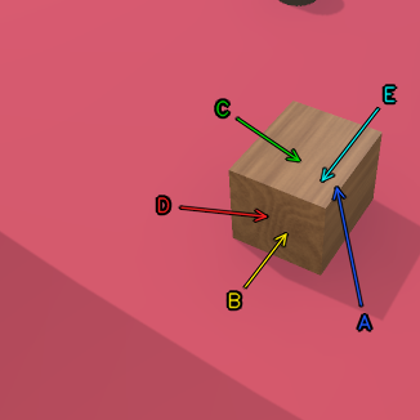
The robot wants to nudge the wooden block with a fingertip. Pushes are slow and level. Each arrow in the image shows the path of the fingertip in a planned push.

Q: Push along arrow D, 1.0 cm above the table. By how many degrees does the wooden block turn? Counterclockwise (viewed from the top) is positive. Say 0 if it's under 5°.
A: 28

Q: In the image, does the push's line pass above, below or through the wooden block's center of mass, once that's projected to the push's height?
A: Below it

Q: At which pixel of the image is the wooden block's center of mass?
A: [306, 185]

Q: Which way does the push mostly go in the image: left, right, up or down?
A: right

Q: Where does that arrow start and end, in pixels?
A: From [180, 207] to [265, 216]
